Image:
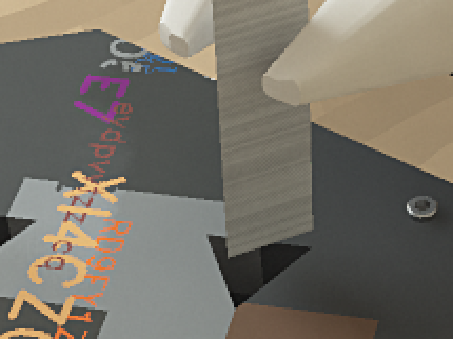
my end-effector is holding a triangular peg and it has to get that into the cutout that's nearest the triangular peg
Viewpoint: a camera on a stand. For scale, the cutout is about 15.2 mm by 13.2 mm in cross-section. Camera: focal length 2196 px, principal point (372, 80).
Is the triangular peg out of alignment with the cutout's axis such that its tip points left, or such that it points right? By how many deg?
Left, 2°

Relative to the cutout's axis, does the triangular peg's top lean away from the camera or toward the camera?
Toward

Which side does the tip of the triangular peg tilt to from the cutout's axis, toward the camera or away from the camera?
Away

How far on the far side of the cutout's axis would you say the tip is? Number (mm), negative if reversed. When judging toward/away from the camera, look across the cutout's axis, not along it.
-1

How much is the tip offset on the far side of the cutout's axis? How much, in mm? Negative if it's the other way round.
-1

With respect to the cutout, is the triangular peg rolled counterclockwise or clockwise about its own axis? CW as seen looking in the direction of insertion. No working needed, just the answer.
Clockwise

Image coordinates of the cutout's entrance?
(251, 263)

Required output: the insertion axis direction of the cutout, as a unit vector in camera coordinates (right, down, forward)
[0.04, 0.76, 0.65]

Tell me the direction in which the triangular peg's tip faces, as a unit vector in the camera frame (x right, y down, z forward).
[0.00, 0.72, 0.69]

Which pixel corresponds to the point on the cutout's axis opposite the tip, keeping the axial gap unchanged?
(247, 228)

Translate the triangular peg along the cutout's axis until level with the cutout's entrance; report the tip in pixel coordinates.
(263, 264)
